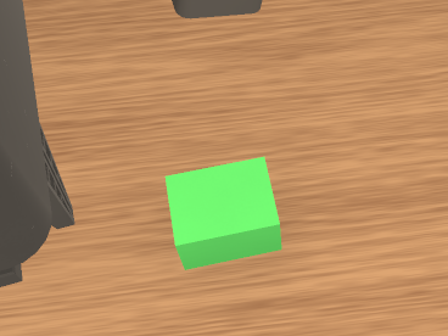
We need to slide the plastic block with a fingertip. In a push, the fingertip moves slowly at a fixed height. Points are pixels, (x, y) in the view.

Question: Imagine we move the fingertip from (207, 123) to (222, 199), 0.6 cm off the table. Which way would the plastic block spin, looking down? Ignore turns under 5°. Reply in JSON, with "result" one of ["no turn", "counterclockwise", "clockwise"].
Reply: {"result": "no turn"}

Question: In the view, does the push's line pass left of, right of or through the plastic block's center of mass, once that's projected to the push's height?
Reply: Through it

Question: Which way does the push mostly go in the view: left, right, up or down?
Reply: down
